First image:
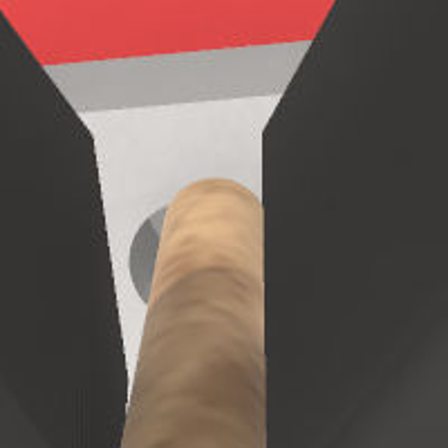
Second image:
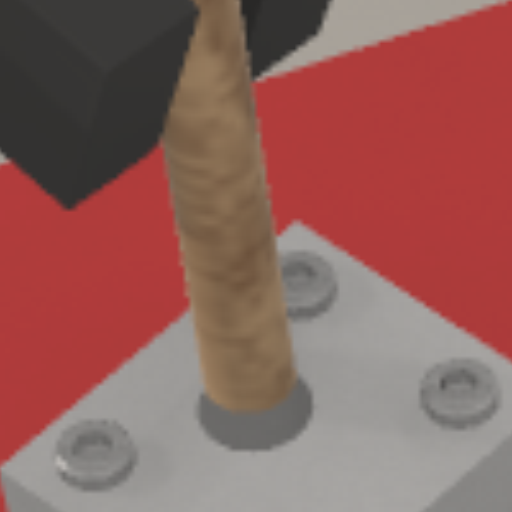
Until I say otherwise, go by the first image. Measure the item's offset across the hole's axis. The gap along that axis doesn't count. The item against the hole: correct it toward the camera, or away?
away
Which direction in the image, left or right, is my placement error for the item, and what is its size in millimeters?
Right, 1.2 mm
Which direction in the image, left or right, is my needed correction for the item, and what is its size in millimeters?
Left, 1.2 mm
